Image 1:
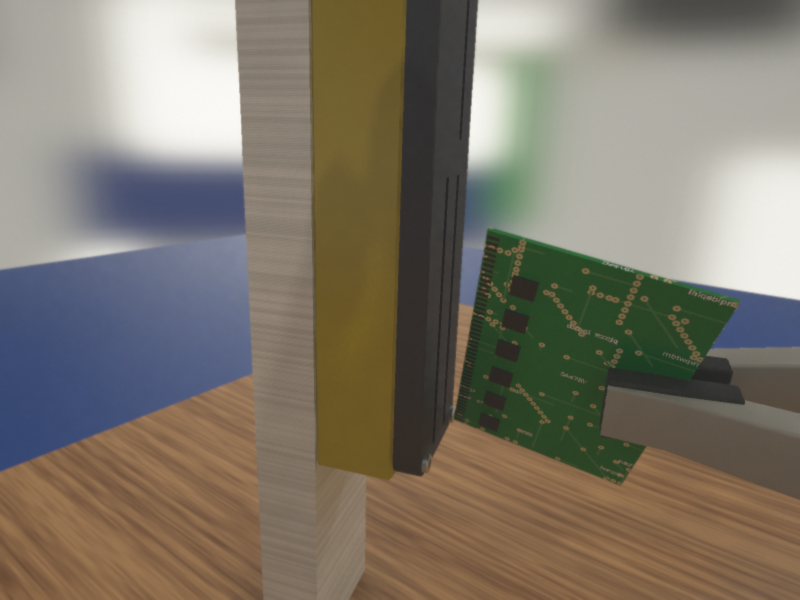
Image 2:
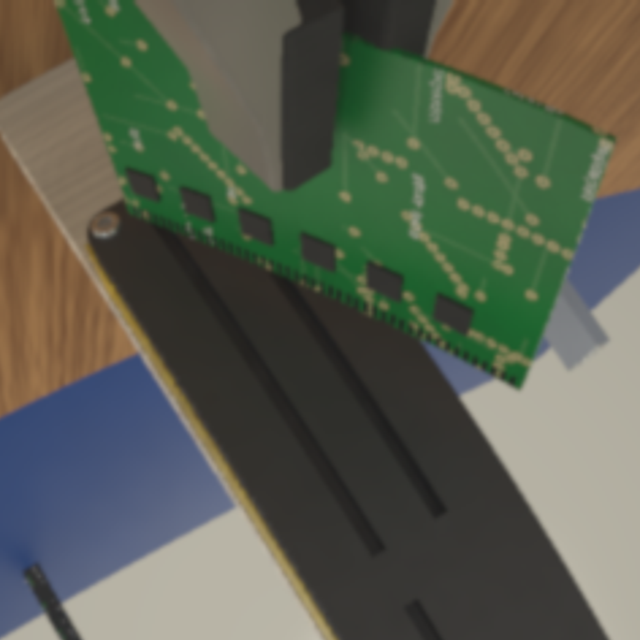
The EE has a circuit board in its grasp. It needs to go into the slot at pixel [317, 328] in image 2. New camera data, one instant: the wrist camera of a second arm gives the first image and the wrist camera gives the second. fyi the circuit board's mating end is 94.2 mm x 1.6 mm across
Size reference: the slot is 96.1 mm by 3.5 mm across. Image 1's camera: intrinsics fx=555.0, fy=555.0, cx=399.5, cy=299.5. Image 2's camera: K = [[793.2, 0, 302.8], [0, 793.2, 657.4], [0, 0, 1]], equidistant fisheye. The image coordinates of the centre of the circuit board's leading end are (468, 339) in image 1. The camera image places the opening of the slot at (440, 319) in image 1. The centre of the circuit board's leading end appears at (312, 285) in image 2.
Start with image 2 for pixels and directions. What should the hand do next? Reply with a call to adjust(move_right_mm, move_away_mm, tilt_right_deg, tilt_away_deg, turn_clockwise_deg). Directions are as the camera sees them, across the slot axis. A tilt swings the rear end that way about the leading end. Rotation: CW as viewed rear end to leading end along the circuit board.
adjust(1.6, -5.3, 4, -11, 26)
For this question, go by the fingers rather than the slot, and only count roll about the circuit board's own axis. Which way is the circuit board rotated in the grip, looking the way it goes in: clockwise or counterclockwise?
counterclockwise
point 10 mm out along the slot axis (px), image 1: (468, 323)
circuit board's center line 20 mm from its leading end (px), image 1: (525, 360)
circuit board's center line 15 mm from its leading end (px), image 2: (308, 238)
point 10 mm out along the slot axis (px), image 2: (318, 309)
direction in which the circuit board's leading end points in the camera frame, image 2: [0.05, 0.19, 0.98]
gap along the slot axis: 10.5 mm
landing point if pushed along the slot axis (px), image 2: (311, 306)
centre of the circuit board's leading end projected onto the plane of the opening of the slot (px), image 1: (438, 335)
